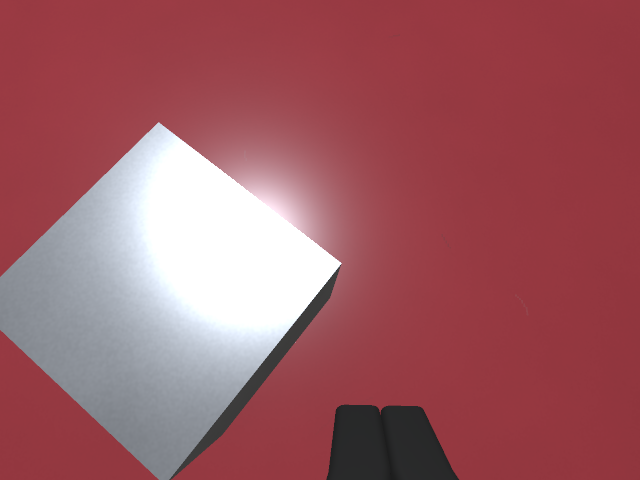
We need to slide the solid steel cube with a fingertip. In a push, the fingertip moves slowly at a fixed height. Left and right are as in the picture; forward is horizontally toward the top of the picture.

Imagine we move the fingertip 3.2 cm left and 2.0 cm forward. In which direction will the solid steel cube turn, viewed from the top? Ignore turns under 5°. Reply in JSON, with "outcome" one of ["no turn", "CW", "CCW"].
{"outcome": "no turn"}

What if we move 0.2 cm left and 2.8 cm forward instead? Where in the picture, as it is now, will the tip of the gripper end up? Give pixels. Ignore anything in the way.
(368, 298)

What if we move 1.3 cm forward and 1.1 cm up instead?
(385, 363)
